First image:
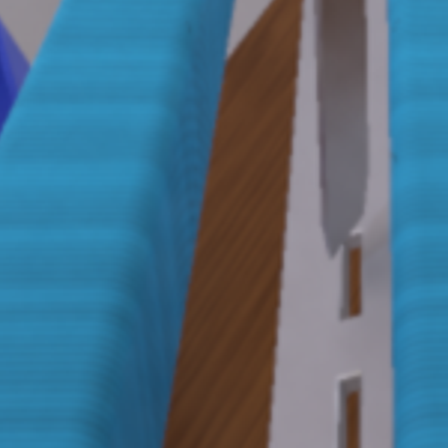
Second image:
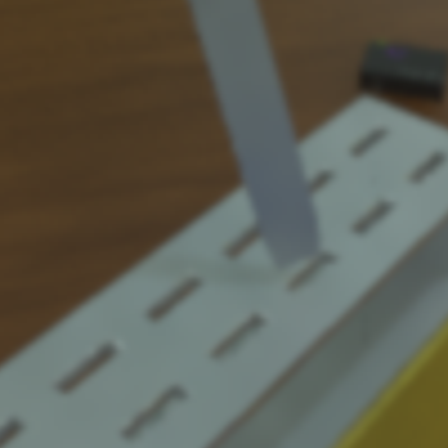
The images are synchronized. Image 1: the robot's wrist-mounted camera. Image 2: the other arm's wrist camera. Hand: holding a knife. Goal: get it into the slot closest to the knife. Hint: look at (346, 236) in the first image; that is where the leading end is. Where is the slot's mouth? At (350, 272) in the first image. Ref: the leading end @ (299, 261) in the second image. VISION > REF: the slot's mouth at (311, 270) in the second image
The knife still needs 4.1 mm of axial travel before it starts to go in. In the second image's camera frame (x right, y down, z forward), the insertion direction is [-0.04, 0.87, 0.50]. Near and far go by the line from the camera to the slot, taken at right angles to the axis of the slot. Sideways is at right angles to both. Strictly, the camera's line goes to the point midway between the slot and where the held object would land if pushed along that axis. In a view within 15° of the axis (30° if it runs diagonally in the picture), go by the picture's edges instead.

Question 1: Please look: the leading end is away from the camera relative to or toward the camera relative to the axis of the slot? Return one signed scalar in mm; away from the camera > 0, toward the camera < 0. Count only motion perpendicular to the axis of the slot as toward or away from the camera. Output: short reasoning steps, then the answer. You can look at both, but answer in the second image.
The second image: leading end at (299, 261), slot at (311, 270)
The first image: leading end at (346, 236), slot at (350, 272)
Let g be the gap along the axis, d the offset away from the second image's camera, and s the offset to the right in the second image
s ≈ -2.5 mm
In the second image it looks 1.6 mm out along the axis: 0.75 g + 0.66 d = 1.6
In the first image it looks 4.6 mm out along the axis: 0.68 g - 0.72 d - 0.09 s = 4.6
Solving: g = 4.1 mm, d = -2.2 mm
=> -2.2
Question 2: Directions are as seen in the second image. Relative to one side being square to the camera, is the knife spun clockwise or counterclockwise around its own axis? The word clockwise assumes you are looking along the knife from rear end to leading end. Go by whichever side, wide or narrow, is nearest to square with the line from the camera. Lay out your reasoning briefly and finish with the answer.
Across its leading end, its midline runs from (277, 271) to (321, 252)
Square to the camera, that would run from (276, 268) to (322, 254)
So it's rolled about 14° counterclockwise
=> counterclockwise
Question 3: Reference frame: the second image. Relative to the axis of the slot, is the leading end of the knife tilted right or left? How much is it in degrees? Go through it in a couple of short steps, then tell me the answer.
Leading end at (299, 261)
50 mm back along its center line: (230, 29)
If it were straight, that would be at (313, 43)
The difference has a component of 86.0 px left
At about 5.53 px/mm, that's 86.0 / 5.53 = 15.6 mm
Its rear end leans asin(15.6 / 50) = 18° that way, so its leading end points right
=> 18° right
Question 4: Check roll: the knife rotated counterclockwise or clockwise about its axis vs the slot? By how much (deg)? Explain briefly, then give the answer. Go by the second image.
Across its leading end, its midline runs from (277, 271) to (321, 252)
Matched to the slot, that would run from (285, 274) to (313, 249)
So it's rolled about 30° clockwise
=> 30° clockwise
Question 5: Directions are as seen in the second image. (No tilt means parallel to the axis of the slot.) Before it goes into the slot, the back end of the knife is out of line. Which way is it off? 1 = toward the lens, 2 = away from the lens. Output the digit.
2
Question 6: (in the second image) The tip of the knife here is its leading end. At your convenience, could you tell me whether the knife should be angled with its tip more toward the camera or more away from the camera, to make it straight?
Away
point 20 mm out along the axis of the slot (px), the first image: (300, 185)
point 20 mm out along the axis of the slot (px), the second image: (317, 191)
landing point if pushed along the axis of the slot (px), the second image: (298, 277)
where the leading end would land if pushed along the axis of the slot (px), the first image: (356, 253)
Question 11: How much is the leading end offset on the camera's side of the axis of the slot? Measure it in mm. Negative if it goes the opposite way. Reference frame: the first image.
-2.5
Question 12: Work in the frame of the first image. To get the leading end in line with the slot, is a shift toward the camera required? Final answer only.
yes
